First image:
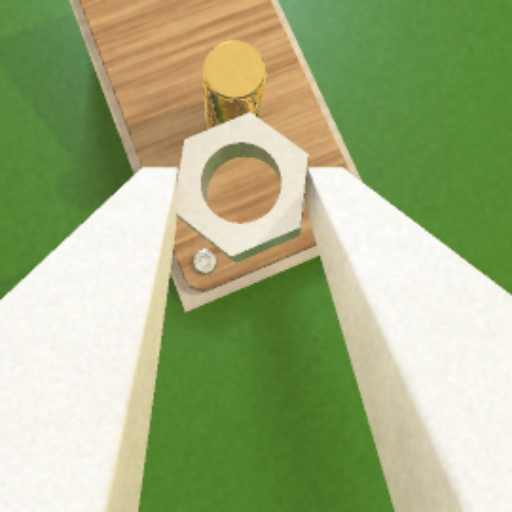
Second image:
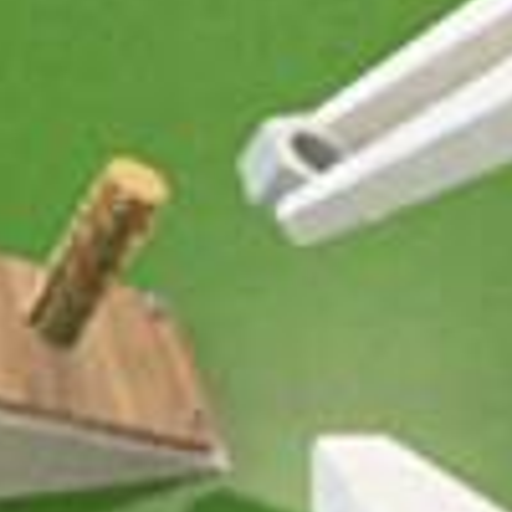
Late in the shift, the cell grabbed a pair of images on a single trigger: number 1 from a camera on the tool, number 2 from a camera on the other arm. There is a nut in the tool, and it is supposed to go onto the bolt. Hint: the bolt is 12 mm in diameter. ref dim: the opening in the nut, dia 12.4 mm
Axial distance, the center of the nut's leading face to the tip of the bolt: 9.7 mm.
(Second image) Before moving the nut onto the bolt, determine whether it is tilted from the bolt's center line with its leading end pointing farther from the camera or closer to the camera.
Farther
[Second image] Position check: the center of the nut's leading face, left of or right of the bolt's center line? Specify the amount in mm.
Right, 24.1 mm
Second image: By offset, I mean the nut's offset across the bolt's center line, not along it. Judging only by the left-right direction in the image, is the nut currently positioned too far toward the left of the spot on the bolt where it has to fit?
No
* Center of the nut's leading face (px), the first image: [244, 194]
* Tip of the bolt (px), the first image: [234, 69]
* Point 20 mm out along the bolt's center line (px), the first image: [236, 29]
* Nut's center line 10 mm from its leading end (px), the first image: [241, 182]
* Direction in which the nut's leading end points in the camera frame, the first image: [0.08, 0.34, 0.94]
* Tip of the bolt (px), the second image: [138, 179]
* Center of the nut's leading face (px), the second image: [290, 198]
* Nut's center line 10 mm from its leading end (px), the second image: [319, 156]
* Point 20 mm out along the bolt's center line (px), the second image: [193, 87]
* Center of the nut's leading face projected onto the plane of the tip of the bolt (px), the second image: [263, 240]
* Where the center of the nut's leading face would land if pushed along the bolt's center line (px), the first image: [243, 203]
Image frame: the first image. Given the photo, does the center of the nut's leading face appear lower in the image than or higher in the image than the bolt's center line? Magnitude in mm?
Lower, 24.8 mm
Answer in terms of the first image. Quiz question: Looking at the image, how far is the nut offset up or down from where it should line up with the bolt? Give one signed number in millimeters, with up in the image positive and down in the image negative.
-24.8 mm
